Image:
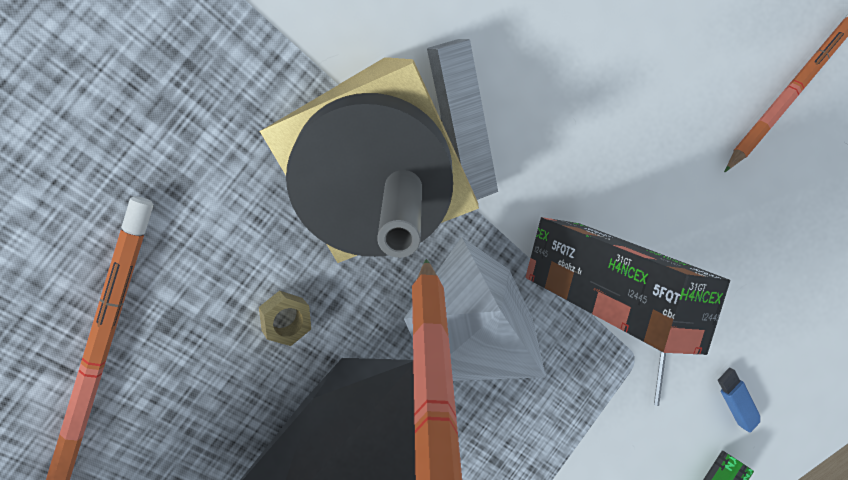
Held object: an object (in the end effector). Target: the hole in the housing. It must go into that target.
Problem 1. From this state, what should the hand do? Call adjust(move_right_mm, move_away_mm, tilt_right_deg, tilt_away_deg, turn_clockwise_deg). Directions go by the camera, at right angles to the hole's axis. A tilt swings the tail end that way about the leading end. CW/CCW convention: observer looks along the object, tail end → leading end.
adjust(-8.8, 14.8, -2, 1, 0)
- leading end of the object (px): (426, 260)
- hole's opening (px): (398, 239)
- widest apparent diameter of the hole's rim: 26 px
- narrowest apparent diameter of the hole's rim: 23 px
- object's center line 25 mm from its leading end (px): (429, 310)
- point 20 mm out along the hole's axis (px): (396, 270)
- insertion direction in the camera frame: [0.01, -0.49, 0.87]
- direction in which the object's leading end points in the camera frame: [-0.03, -0.47, 0.88]
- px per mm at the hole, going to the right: 2.9
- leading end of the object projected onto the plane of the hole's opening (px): (427, 202)
